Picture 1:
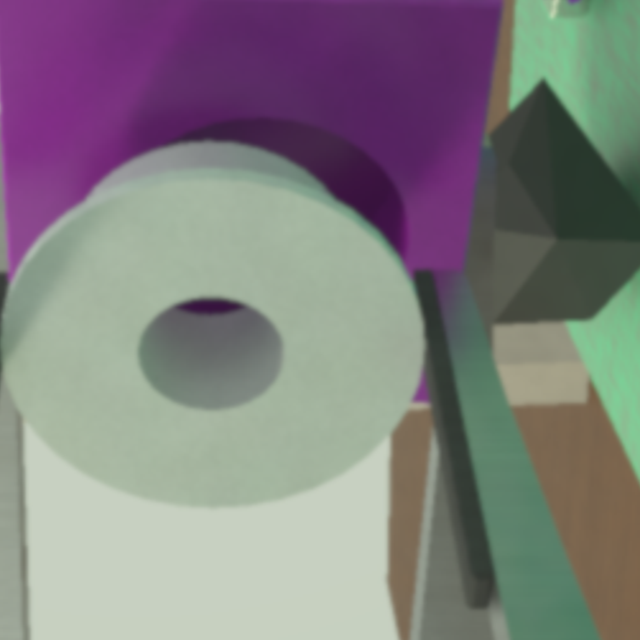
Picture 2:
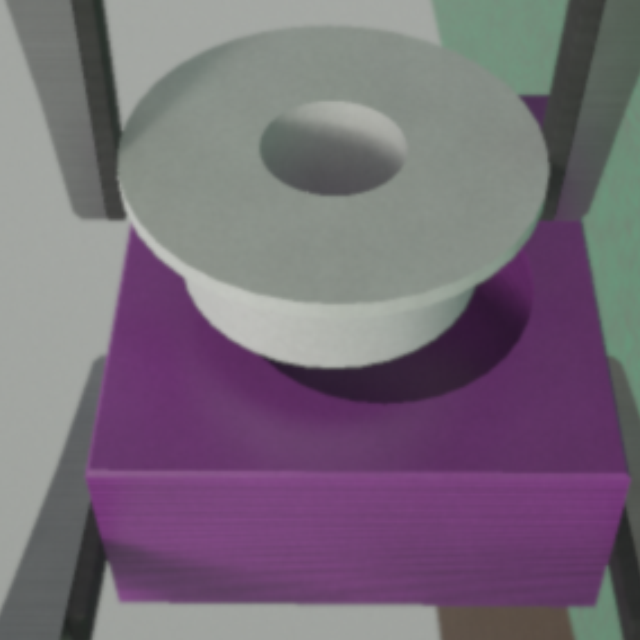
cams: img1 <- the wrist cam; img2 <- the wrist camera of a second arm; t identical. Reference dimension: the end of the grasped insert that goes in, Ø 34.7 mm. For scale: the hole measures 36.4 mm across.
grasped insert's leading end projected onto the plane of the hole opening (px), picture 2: (330, 279)
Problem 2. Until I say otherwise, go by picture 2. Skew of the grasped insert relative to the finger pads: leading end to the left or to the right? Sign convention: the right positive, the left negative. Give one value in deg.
0
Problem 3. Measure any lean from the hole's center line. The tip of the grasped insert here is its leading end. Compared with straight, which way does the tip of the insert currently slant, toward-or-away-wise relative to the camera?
Toward the camera
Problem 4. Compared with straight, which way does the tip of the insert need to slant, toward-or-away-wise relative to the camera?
Away from the camera
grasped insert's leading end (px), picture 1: (209, 262)
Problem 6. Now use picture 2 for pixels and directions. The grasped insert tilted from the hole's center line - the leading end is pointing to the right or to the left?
left
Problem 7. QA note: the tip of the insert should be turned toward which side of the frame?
Right
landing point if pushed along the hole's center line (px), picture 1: (210, 237)
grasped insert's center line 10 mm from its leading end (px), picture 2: (332, 190)
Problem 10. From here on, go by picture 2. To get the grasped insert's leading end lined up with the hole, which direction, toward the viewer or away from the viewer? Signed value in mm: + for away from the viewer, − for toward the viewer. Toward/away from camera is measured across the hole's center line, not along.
0.2
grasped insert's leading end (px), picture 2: (330, 253)
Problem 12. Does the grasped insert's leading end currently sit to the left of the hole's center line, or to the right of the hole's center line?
left
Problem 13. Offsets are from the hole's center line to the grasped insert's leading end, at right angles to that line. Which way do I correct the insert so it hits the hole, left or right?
right
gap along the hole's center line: 4.7 mm
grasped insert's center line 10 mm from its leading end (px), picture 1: (210, 317)
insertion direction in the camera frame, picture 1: [0.07, -0.50, 0.86]
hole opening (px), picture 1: (260, 238)
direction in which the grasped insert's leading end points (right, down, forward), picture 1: [0.03, -0.46, 0.89]
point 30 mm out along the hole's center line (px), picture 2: (385, 88)
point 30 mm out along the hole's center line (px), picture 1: (261, 423)
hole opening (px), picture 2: (381, 278)
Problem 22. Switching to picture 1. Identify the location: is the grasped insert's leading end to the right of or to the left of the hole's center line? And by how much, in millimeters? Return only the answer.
left, 6.1 mm
